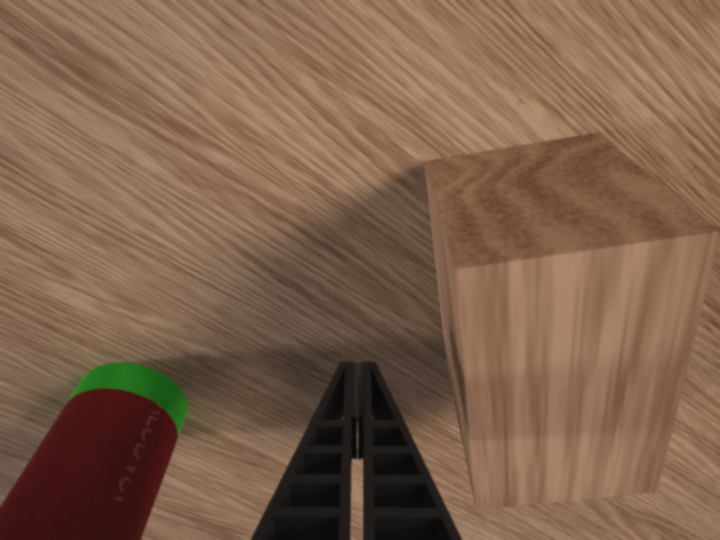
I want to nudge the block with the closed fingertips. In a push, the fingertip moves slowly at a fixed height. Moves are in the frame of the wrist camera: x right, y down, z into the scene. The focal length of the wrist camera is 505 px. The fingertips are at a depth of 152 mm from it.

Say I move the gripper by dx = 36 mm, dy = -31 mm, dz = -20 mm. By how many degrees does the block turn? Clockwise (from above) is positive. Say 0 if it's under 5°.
24

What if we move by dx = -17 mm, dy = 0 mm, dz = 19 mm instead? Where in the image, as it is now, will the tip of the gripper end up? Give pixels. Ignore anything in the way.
(307, 370)

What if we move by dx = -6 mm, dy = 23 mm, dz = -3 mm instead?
(338, 464)
